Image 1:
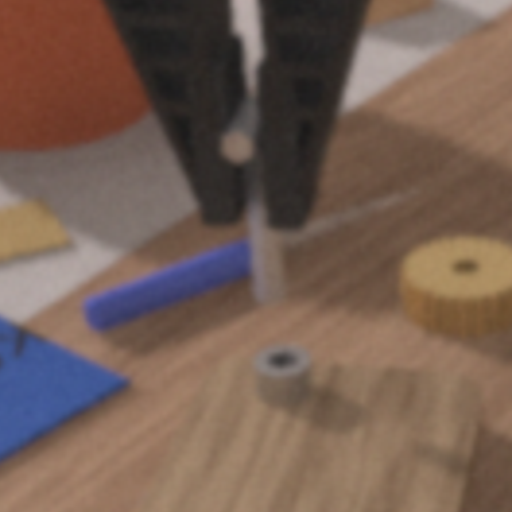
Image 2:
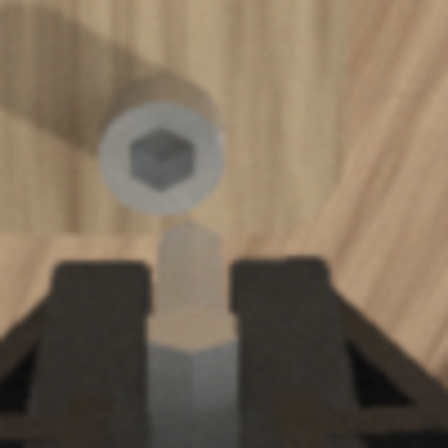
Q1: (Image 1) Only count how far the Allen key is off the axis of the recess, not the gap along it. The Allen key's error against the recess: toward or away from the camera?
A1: Away
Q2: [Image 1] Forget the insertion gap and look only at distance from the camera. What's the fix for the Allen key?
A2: Move it toward the camera.
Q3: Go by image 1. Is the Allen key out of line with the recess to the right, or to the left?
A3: left
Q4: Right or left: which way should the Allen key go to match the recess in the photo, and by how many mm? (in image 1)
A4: Right, 1.4 mm
